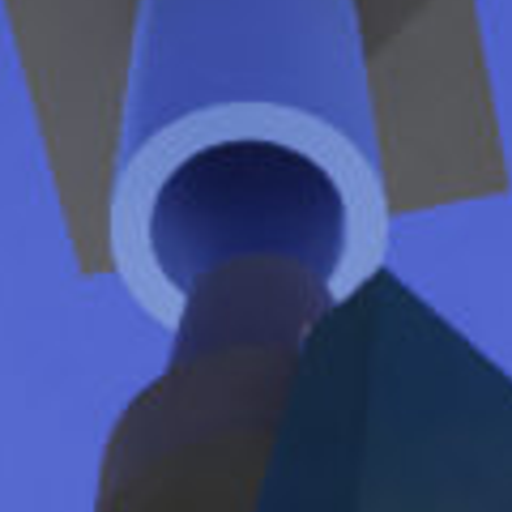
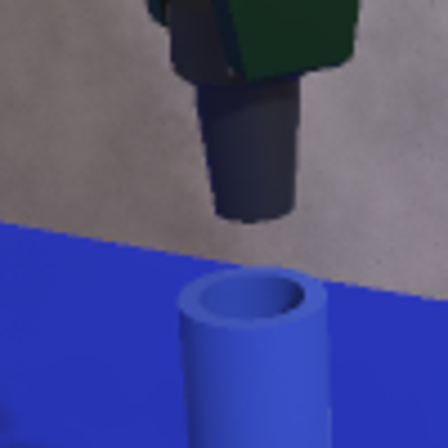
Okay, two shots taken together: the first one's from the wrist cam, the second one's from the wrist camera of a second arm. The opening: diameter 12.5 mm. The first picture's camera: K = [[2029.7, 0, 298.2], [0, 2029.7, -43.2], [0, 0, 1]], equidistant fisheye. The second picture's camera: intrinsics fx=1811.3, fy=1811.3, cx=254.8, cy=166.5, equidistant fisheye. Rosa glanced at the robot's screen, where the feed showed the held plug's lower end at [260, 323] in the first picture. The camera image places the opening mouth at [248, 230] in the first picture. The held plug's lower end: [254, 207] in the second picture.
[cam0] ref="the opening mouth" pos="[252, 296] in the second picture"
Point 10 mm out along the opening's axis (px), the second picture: [248, 216]
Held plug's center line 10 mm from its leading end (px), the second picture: [249, 125]
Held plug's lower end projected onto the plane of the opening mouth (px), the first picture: [258, 238]
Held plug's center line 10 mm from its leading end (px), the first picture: [261, 411]
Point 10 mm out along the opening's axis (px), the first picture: [249, 306]
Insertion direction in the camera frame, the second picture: [0.04, 0.93, 0.35]

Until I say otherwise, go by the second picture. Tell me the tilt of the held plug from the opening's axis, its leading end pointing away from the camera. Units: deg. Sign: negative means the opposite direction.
0.0
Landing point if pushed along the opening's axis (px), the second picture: [259, 294]

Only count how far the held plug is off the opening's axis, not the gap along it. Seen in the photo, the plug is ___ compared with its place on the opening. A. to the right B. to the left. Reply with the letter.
A

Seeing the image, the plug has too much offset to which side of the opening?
The right
